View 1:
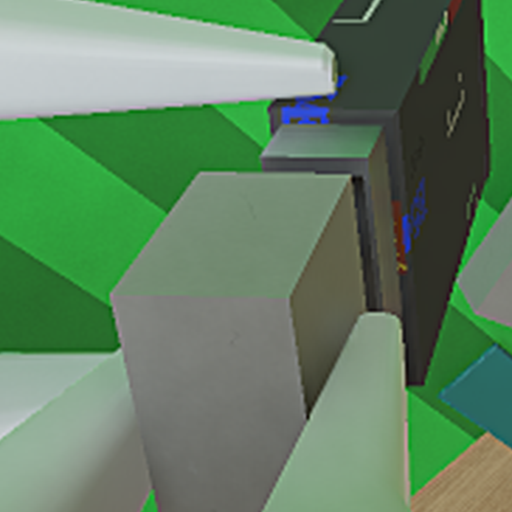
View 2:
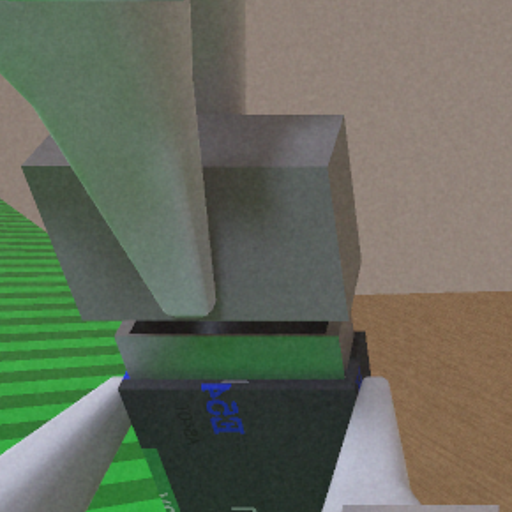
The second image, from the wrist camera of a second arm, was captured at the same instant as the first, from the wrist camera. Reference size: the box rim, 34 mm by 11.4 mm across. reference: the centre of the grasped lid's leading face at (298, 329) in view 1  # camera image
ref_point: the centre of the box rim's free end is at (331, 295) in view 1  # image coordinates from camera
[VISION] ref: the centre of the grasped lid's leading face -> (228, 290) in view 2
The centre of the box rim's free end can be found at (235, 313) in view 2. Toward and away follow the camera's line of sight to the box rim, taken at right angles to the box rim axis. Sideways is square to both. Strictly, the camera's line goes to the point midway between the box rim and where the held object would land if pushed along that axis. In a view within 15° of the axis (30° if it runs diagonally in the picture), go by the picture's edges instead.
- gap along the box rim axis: 6.0 mm
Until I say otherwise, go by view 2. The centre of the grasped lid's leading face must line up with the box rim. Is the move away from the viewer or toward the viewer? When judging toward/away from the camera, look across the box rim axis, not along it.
away
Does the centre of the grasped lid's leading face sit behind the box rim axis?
no
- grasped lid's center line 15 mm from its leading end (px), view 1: (260, 412)
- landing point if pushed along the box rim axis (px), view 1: (312, 301)
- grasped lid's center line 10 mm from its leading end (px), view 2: (214, 233)
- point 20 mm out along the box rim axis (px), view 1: (283, 399)
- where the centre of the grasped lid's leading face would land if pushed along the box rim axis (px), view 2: (236, 322)
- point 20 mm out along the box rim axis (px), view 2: (206, 200)
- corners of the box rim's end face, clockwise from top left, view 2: (138, 292), (348, 292), (338, 336), (113, 336)
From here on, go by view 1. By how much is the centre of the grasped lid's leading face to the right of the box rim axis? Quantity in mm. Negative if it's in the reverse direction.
-1.6
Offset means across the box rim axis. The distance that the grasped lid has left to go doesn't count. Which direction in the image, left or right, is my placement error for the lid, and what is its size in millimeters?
Left, 1.6 mm
